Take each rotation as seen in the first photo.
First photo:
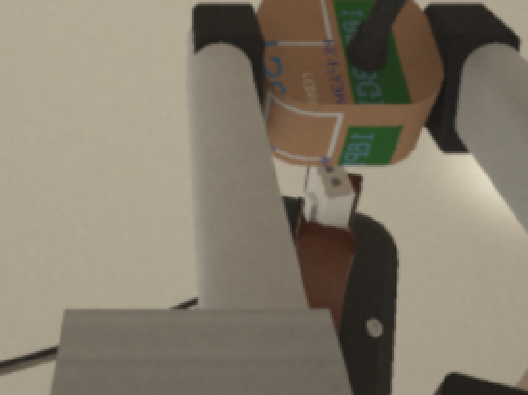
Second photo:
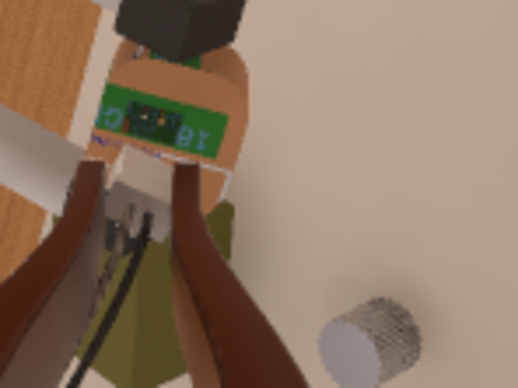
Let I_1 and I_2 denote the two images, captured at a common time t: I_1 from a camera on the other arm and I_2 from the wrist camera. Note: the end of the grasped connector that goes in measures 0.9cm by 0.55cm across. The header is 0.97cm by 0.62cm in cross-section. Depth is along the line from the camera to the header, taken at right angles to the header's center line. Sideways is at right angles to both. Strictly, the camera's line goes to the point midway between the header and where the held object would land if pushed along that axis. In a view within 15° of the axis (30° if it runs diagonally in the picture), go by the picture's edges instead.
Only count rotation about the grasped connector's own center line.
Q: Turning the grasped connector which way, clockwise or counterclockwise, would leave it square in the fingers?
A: Clockwise
